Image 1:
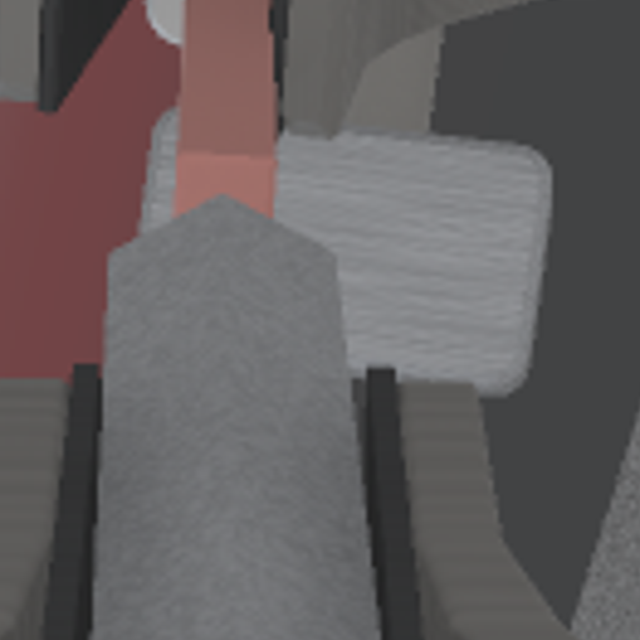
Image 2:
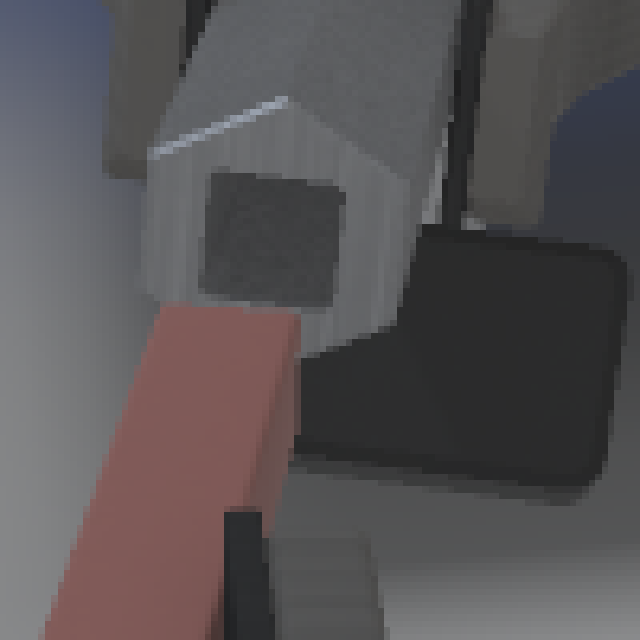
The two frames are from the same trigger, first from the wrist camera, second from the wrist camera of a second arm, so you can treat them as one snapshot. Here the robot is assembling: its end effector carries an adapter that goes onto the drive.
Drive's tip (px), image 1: [224, 204]
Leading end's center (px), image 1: [222, 309]
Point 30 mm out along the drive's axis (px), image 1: [221, 411]
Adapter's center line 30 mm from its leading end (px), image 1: [231, 569]
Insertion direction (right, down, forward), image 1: [-0.01, -0.49, 0.87]
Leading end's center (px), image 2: [271, 241]
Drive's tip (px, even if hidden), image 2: [228, 369]
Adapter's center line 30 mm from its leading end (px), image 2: [341, 40]
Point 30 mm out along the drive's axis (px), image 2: [298, 143]
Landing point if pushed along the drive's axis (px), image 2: [225, 388]
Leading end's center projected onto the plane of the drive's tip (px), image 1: [223, 190]
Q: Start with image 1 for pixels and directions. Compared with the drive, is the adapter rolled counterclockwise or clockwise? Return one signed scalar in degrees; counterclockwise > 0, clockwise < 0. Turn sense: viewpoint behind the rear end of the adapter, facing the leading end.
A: 4
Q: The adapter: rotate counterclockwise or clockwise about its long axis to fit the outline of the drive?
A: Clockwise
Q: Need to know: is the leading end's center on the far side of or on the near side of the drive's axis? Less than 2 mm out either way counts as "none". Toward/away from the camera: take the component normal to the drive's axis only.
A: none
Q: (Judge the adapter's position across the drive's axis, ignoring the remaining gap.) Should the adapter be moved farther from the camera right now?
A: Yes
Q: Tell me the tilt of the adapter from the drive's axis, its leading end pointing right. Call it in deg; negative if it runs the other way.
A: -1
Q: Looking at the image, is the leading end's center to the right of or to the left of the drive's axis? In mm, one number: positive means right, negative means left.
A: -0.1
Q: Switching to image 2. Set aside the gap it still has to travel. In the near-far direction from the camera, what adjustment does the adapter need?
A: Move it nearer the camera.
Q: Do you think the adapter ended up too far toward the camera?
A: No
